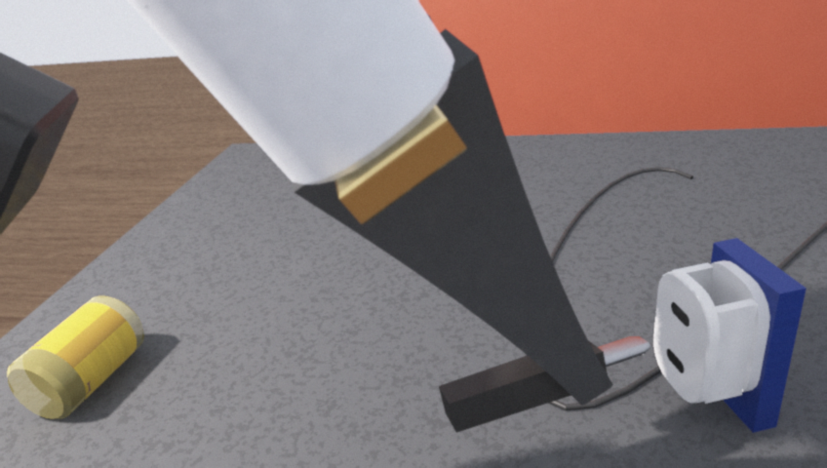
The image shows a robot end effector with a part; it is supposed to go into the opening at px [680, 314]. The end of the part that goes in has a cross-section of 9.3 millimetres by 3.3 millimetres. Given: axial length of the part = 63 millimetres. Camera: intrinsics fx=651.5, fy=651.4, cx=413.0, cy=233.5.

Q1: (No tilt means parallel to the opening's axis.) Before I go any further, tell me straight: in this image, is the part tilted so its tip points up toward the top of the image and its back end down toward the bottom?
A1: Yes

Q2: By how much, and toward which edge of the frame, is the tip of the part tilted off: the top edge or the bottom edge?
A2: 6° toward the top edge

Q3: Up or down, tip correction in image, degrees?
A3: Down 6°

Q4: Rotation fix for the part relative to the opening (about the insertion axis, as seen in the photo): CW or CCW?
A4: CW

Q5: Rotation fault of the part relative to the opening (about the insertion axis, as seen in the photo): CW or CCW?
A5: CCW

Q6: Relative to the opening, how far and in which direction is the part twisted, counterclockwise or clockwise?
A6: It's twisted 15° counterclockwise.

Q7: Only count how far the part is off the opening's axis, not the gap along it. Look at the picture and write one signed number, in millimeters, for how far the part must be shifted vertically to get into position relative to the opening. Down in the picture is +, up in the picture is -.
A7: -6.1 mm

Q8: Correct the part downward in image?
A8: No

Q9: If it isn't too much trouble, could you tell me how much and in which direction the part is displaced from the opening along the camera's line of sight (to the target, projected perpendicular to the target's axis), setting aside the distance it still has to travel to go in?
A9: 6.8 mm toward the camera

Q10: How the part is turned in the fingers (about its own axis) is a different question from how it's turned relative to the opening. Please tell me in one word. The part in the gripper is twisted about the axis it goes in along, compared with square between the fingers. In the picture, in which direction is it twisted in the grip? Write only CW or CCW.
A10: CCW

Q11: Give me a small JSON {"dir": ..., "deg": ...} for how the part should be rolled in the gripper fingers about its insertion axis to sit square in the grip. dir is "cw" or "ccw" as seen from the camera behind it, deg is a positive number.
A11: {"dir": "cw", "deg": 15}
